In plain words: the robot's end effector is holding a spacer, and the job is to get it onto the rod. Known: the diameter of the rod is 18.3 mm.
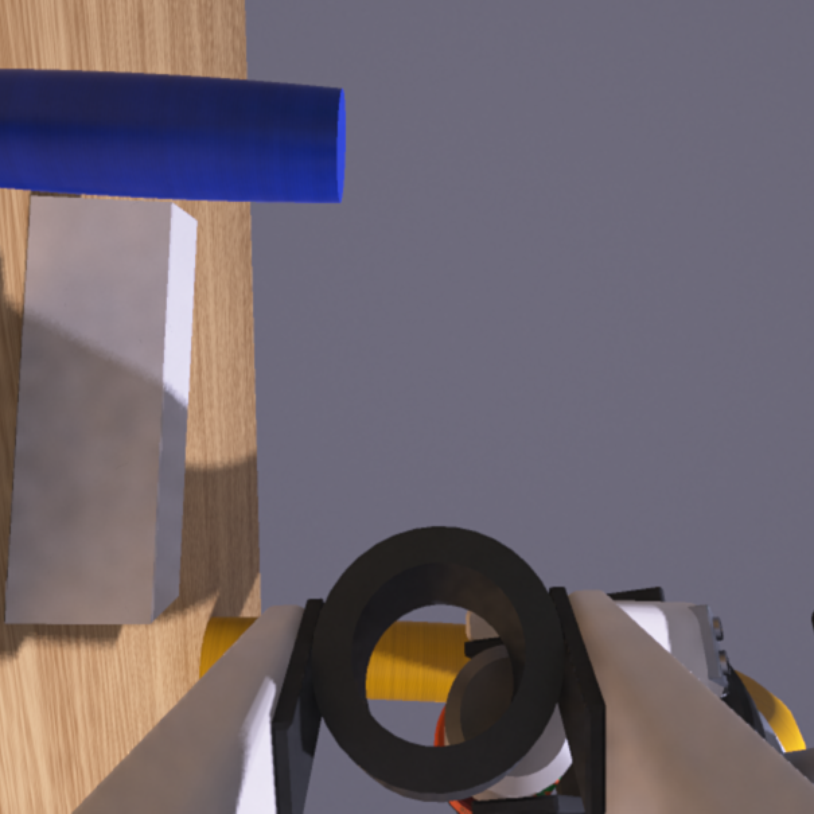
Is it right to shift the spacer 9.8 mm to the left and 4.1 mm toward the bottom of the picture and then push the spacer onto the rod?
Not yet. That move goes the wrong way. Move the spacer 9.8 mm to the right and 4.1 mm toward the bottom of the picture. Then guide it straight on.
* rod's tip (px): (514, 714)
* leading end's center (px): (439, 680)
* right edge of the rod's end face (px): (569, 715)
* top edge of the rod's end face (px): (513, 656)
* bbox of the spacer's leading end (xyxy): [333, 573, 546, 802]
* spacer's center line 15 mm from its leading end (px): (439, 659)
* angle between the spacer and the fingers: 40.2°
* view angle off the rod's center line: 7.9°
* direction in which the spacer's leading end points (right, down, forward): [-0.03, 0.52, 0.85]

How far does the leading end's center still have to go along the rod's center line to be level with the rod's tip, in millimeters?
Unclear when looking along the axis: about 0 to 10 mm. A side view would settle it.
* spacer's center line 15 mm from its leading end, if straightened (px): (439, 659)
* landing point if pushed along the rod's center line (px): (439, 680)
